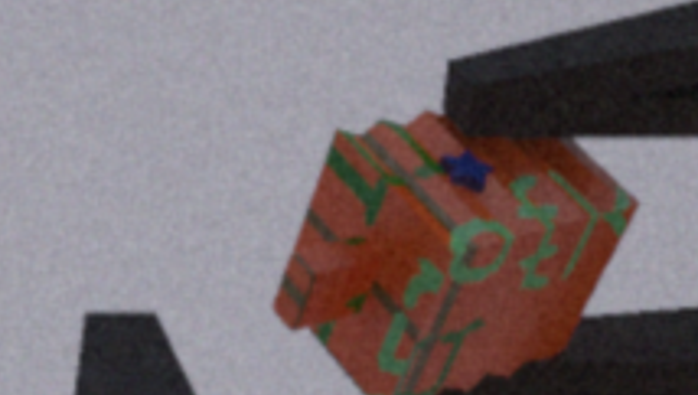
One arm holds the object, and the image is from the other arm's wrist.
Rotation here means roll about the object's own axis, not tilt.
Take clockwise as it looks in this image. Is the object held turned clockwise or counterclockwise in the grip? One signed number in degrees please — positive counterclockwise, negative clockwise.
-19
